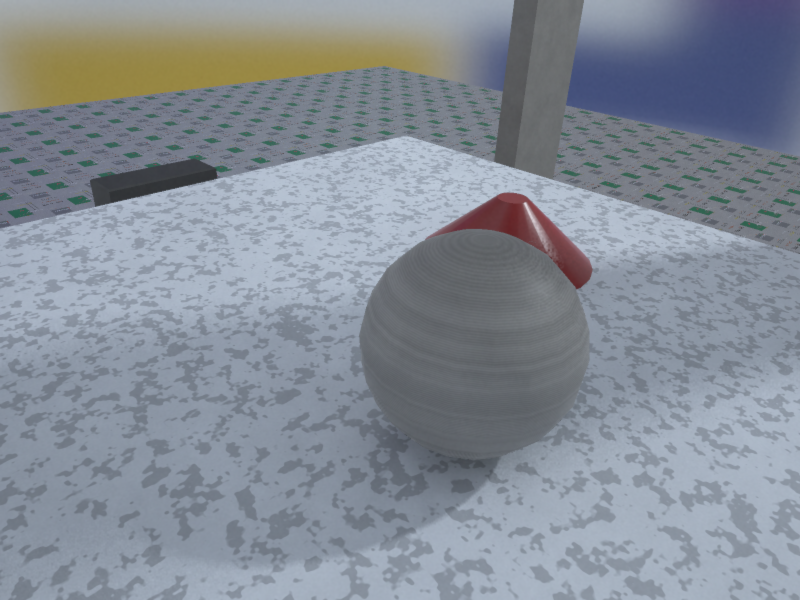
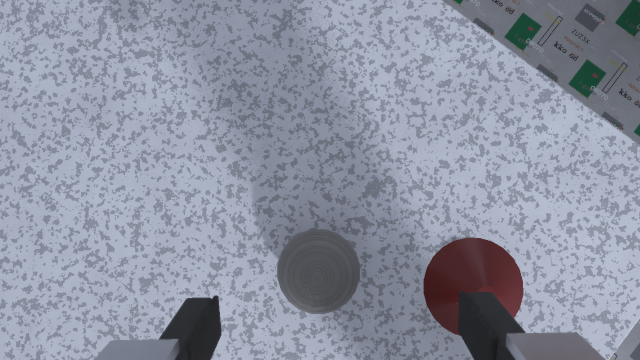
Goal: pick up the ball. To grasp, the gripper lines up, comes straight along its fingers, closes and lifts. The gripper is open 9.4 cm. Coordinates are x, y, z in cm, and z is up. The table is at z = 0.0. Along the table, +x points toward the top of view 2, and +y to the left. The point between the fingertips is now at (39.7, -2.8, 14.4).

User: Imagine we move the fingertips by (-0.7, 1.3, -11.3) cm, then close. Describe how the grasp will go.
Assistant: It's held firmly, and lifts cleanly.

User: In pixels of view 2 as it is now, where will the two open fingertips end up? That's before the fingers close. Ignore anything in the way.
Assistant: (245, 280) and (386, 277)
